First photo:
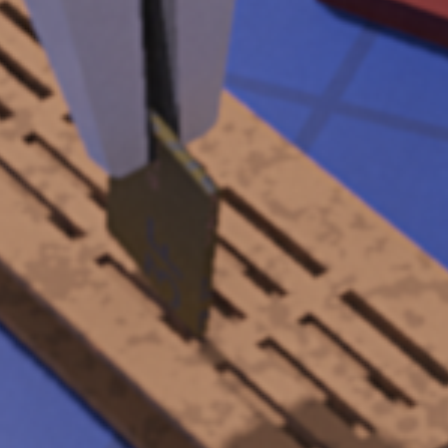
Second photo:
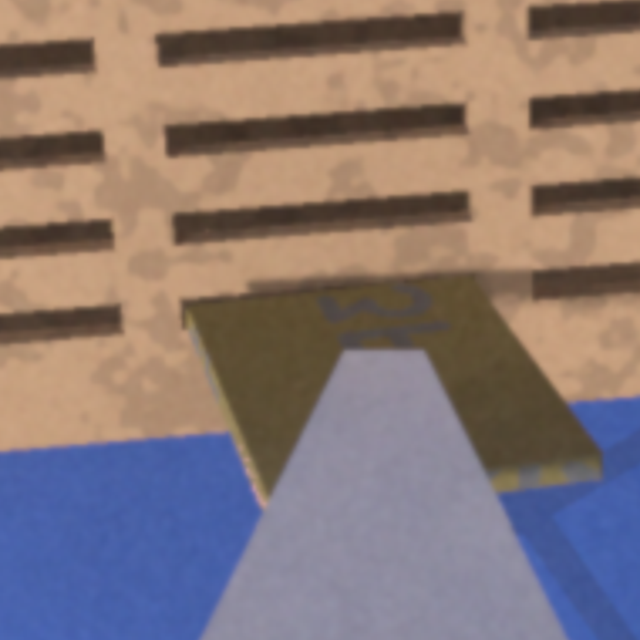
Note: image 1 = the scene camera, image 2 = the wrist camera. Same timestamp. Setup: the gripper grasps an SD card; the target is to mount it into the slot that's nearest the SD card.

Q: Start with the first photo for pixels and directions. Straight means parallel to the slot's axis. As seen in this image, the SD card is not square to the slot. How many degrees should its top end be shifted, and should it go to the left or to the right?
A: 5.1 degrees, to the left
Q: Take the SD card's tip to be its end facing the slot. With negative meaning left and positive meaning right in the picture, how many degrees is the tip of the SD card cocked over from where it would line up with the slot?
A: -5.1°
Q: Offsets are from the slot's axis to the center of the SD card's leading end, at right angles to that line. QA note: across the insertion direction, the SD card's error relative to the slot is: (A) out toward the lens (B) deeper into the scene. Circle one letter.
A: B
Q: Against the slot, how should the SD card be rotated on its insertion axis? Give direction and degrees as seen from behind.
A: Anticlockwise 2.6°
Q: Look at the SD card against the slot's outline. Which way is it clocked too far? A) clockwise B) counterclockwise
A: A
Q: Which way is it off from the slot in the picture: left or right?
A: Right
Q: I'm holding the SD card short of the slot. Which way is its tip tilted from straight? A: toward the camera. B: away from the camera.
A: B
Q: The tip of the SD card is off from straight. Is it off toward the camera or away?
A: away
